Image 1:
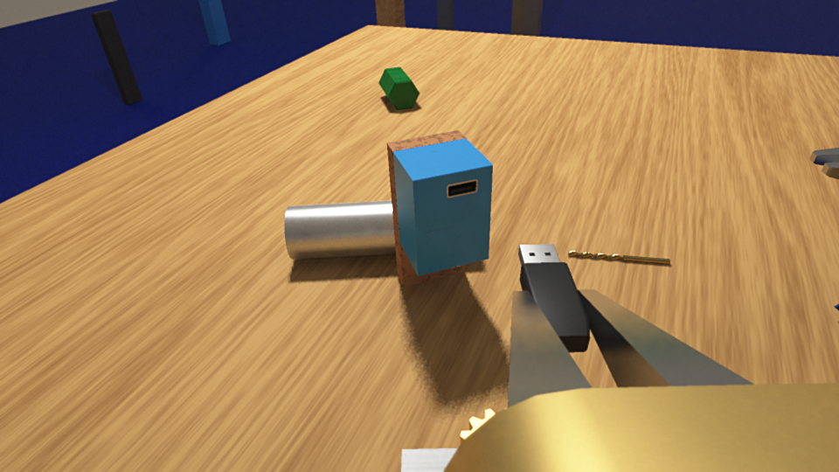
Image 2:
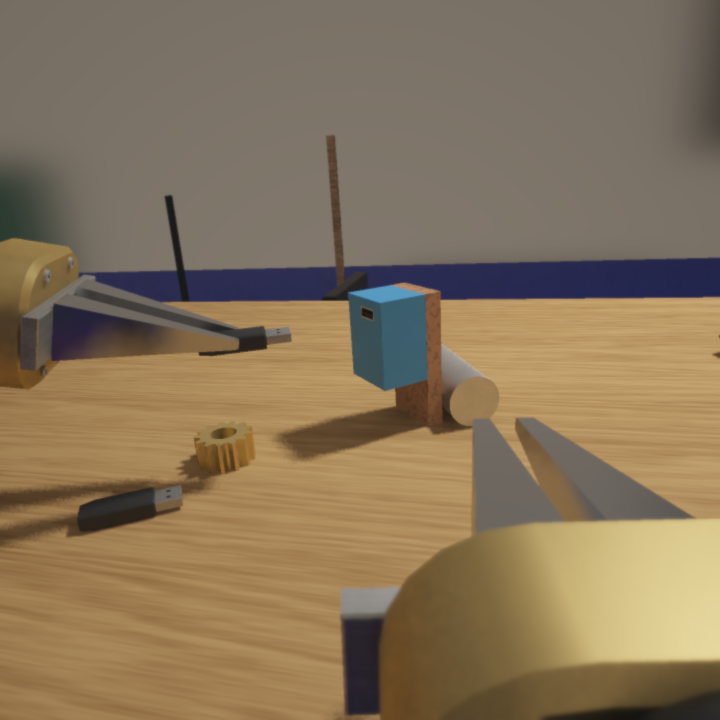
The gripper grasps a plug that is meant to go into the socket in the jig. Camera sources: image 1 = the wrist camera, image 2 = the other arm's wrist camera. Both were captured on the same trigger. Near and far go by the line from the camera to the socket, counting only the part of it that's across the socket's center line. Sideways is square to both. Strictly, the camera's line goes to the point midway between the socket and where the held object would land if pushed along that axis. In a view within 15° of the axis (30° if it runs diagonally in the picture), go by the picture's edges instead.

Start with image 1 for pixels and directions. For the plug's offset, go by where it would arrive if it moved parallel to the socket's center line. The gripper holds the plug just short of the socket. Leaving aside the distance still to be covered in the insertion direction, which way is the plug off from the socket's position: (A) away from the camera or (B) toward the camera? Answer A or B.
A

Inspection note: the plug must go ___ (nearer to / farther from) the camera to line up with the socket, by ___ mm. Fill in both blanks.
Nearer to, 4.9 mm

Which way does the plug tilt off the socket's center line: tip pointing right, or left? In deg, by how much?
Right, 15.0 degrees

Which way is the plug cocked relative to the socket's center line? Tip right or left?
Right

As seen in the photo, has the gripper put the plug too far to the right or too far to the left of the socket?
It has put it too far to the right.

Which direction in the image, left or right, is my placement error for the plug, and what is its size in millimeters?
Right, 6.0 mm
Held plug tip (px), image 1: [535, 249]
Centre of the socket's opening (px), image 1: [462, 188]
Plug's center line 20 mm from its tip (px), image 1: [548, 287]
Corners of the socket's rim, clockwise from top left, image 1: [448, 186], [476, 180], [475, 190], [448, 196]
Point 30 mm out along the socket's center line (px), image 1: [493, 226]
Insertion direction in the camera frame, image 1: [-0.32, -0.53, 0.79]
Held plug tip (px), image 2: [290, 334]
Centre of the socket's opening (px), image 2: [367, 313]
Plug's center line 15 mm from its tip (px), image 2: [259, 338]
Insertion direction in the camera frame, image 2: [0.87, -0.21, 0.45]
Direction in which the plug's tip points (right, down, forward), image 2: [0.98, -0.13, 0.17]
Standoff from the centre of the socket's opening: 47.9 mm
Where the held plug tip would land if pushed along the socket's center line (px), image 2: [374, 317]
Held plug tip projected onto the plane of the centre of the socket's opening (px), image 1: [479, 186]

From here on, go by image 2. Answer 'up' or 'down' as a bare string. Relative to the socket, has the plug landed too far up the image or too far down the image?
down

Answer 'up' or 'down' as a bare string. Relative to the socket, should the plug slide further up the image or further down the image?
up
